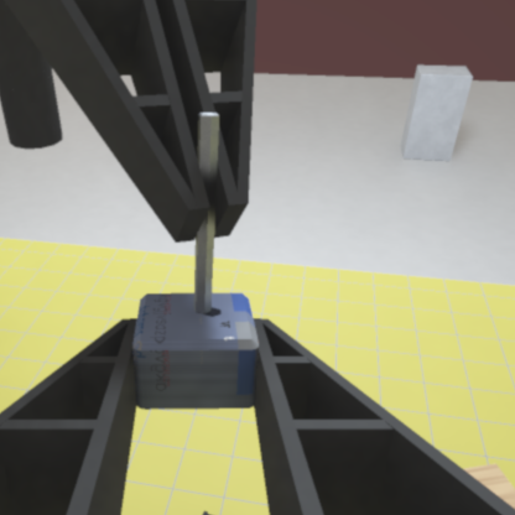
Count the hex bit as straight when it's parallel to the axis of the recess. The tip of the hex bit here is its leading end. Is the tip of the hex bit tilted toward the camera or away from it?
toward
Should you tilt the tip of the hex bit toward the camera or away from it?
away
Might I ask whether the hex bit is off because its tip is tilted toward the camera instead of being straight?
Yes
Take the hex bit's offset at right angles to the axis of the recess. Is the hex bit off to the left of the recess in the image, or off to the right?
It's off to the left.
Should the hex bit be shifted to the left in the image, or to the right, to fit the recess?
It should be shifted to the right.
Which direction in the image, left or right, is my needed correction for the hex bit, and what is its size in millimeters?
Right, 2.0 mm
